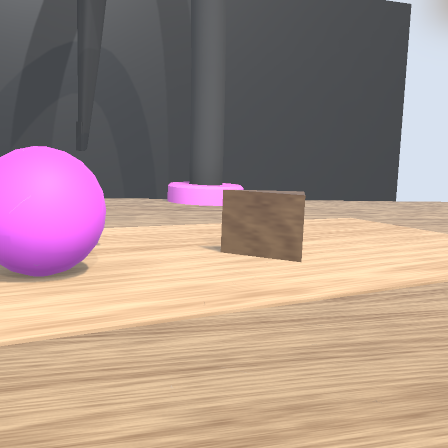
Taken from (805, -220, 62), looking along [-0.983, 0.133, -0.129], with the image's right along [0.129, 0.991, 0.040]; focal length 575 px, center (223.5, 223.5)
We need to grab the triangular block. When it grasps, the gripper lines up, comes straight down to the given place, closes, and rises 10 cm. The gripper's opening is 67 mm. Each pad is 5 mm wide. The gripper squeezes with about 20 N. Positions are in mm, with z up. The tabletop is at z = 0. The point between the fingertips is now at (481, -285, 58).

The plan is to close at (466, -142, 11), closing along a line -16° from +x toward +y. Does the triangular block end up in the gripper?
Yes
